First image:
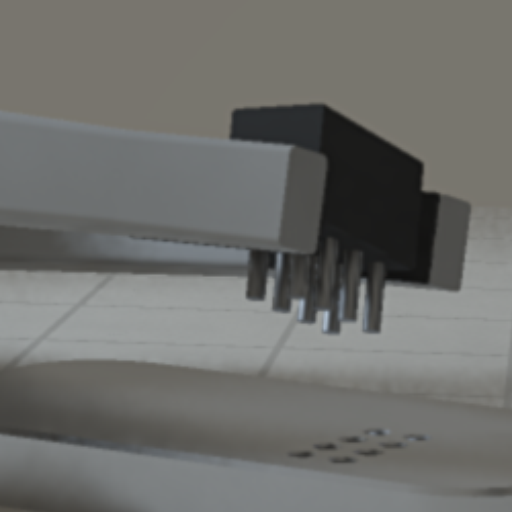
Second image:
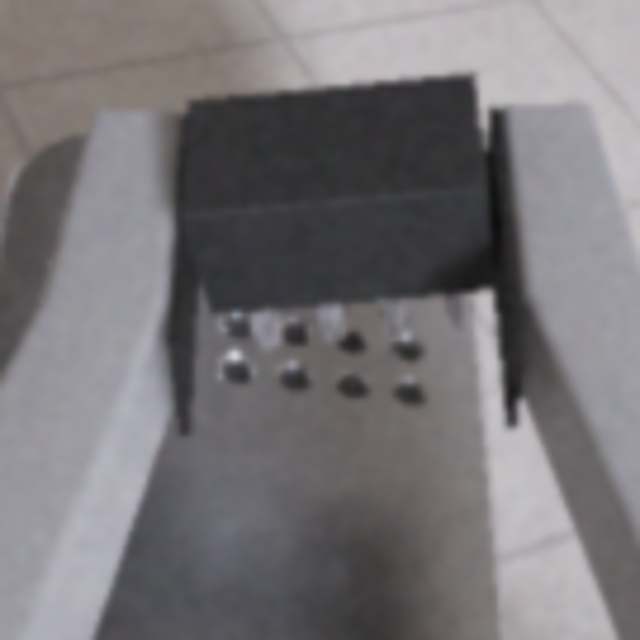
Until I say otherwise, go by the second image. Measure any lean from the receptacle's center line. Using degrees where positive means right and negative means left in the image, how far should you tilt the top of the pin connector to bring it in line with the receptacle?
18°
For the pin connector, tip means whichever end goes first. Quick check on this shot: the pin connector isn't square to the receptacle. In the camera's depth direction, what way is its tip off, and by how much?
Away from the camera, 13°
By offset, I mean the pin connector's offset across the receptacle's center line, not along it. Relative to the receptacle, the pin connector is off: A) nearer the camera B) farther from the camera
A
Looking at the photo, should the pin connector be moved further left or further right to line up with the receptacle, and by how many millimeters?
Further left, 2 mm
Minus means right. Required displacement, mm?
2 mm
